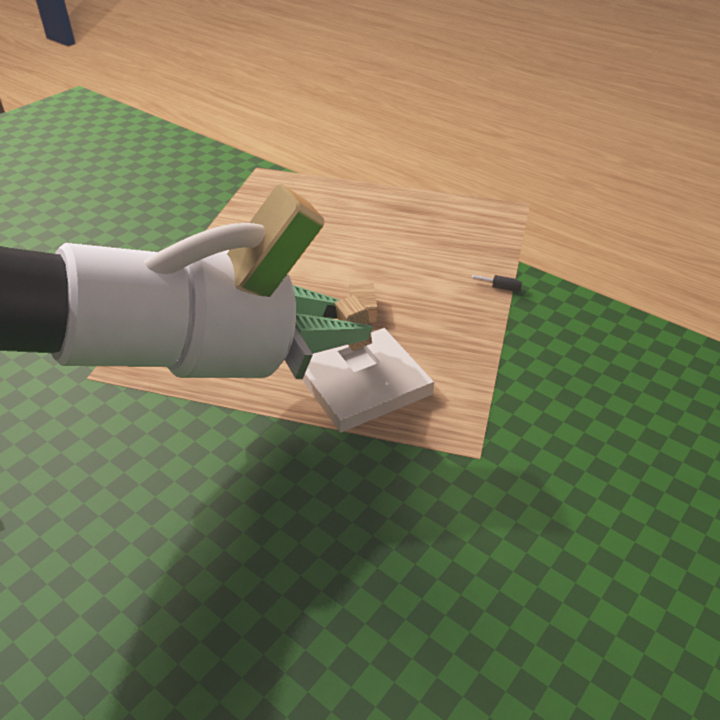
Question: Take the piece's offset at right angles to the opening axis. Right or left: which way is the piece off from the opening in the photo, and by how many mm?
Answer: Left, 1 mm
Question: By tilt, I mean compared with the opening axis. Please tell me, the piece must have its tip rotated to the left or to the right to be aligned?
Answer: To the left.
